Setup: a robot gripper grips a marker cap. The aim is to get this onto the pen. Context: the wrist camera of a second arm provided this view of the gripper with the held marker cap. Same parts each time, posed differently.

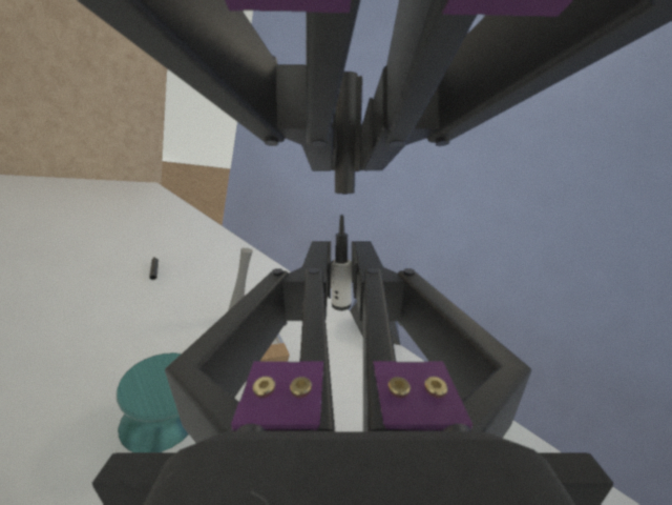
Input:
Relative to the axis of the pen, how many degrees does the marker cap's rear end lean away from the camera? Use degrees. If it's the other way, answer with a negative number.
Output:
0

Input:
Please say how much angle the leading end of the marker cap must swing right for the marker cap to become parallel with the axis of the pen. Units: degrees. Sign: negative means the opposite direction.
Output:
0
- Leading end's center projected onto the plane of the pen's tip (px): [344, 215]
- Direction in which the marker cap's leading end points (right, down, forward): [0.00, 0.94, 0.35]

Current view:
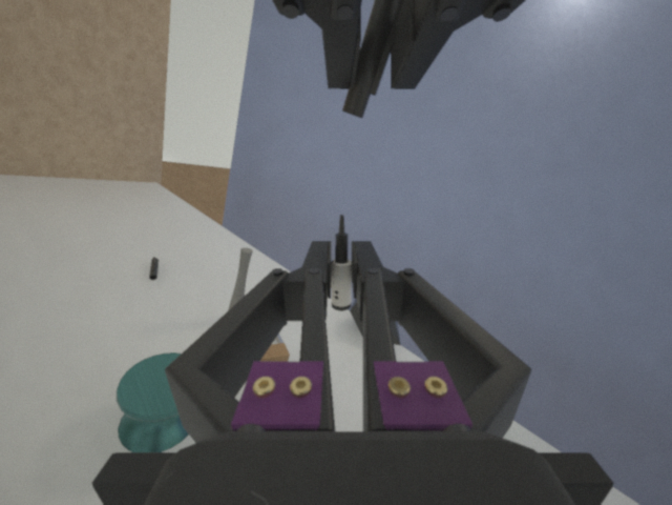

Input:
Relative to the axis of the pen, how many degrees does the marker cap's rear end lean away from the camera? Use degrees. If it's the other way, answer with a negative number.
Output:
-8

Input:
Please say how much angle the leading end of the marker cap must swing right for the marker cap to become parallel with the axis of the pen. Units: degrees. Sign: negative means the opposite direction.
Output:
18
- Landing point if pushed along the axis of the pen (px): [350, 214]
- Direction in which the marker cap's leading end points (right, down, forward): [-0.31, 0.83, 0.46]

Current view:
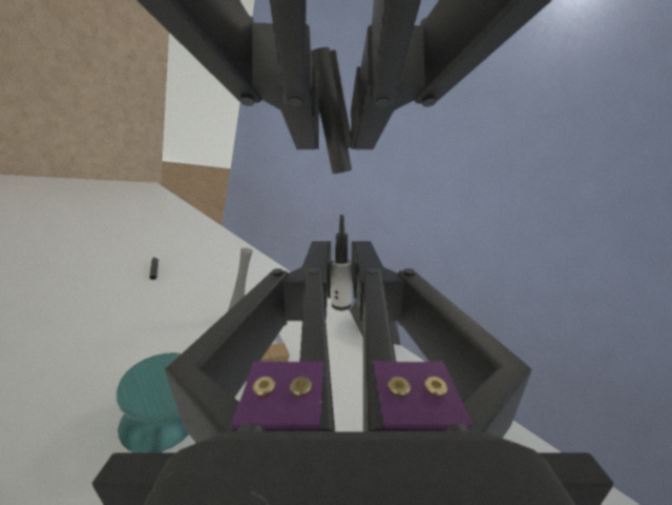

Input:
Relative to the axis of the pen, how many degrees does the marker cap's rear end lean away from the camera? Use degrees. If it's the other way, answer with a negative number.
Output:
-1

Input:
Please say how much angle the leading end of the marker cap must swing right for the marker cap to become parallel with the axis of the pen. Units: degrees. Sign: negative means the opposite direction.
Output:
-12
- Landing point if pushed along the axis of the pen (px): [341, 213]
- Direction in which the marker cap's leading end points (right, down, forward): [0.20, 0.91, 0.35]

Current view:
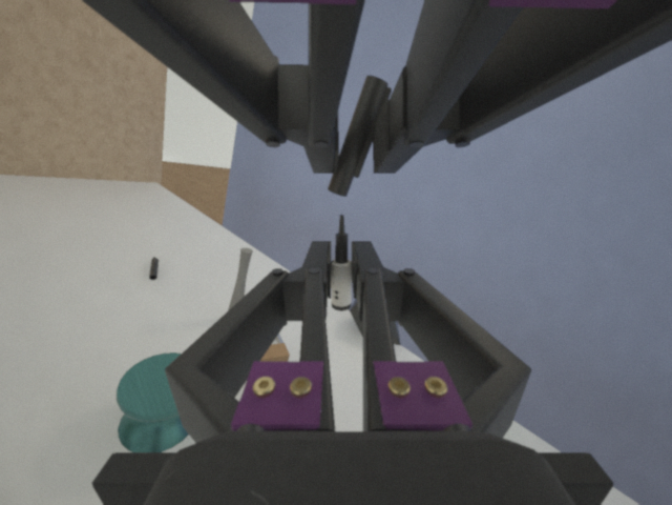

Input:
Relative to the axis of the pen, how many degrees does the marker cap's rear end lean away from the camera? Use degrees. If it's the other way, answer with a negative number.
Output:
0

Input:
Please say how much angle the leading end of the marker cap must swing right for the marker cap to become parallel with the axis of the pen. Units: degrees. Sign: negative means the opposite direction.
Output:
20
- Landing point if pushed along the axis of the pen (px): [336, 216]
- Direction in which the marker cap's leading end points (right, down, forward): [-0.34, 0.88, 0.32]

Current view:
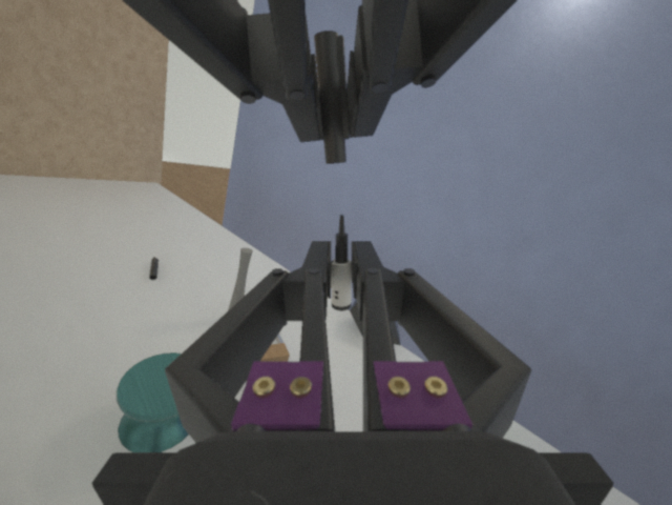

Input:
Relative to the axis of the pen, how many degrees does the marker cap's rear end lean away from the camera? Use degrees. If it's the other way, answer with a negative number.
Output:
0

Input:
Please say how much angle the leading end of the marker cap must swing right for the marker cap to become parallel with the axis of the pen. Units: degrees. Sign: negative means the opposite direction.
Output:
-5
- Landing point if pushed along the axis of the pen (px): [336, 214]
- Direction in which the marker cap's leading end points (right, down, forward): [0.08, 0.93, 0.35]

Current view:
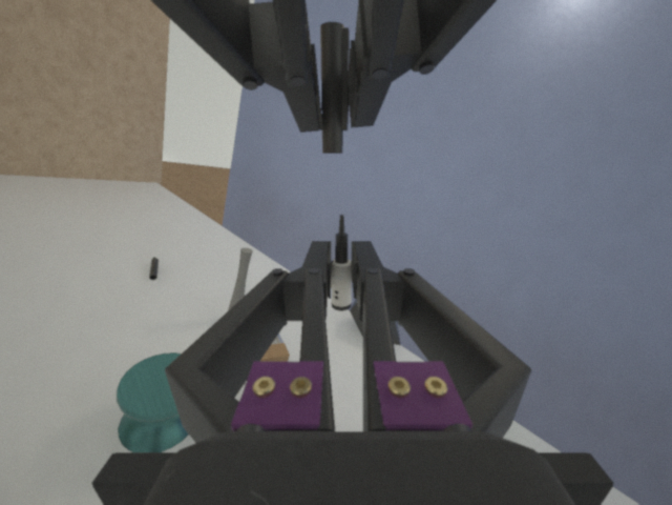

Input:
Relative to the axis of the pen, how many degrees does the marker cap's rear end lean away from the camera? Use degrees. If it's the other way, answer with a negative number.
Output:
-2

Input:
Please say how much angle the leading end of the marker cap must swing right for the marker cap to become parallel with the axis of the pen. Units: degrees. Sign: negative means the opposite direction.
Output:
0
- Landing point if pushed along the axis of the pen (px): [332, 212]
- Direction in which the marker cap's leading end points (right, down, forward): [0.00, 0.93, 0.37]

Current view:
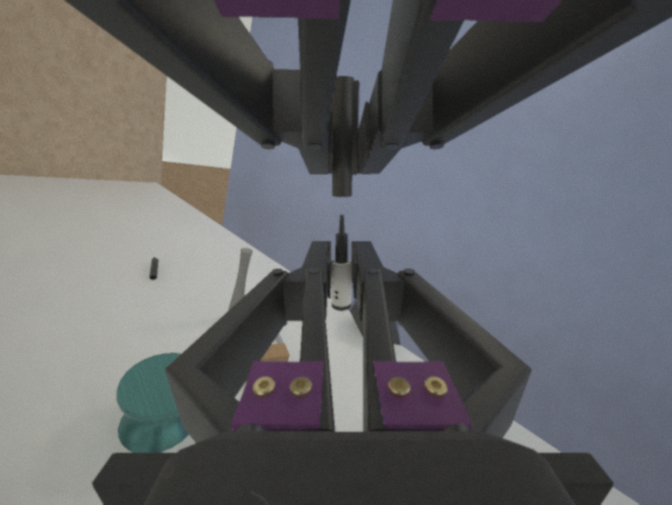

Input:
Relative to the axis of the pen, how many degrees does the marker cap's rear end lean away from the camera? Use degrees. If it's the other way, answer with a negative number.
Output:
0

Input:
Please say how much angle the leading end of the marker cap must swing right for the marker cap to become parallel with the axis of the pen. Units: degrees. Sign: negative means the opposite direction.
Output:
0
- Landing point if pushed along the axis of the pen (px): [341, 214]
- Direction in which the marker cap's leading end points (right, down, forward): [0.00, 0.94, 0.35]

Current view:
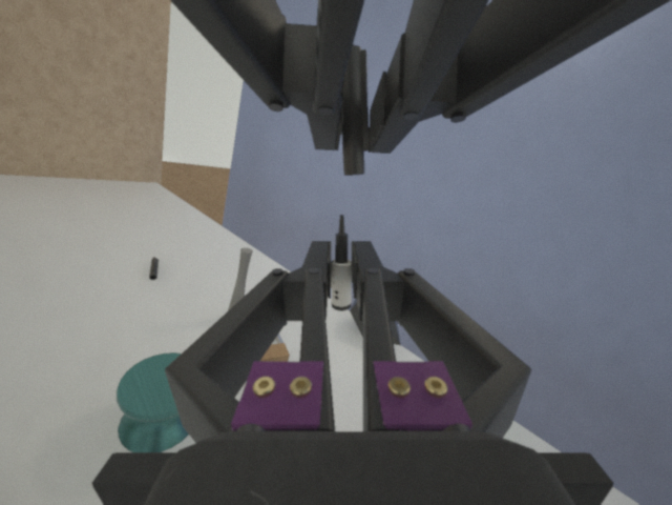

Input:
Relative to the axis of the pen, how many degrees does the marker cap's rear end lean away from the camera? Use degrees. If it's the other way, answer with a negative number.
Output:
1

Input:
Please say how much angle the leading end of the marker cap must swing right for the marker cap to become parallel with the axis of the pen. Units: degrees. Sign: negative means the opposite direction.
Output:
-4
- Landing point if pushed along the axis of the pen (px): [353, 215]
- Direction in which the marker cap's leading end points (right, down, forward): [0.07, 0.94, 0.33]
